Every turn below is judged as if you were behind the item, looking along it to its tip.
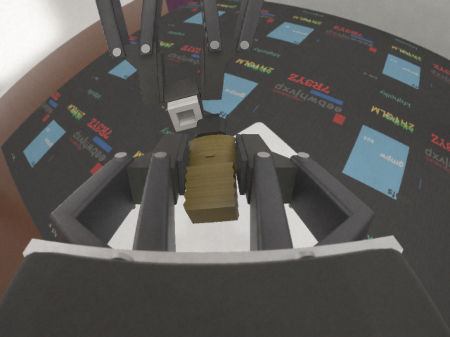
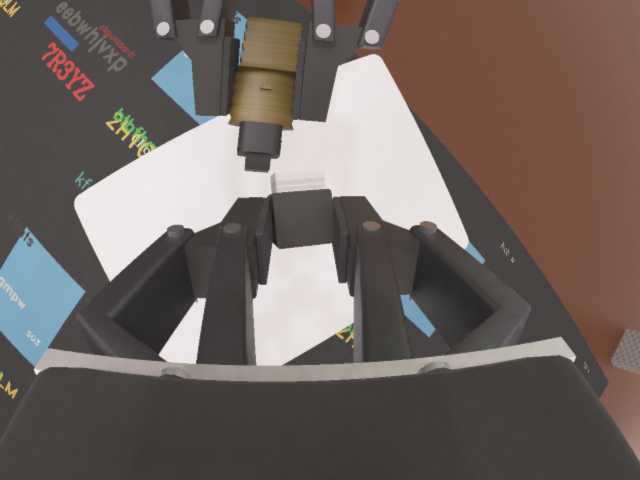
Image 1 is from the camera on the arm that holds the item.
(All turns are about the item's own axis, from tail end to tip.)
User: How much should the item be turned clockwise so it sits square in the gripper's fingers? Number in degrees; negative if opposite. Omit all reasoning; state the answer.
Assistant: +10
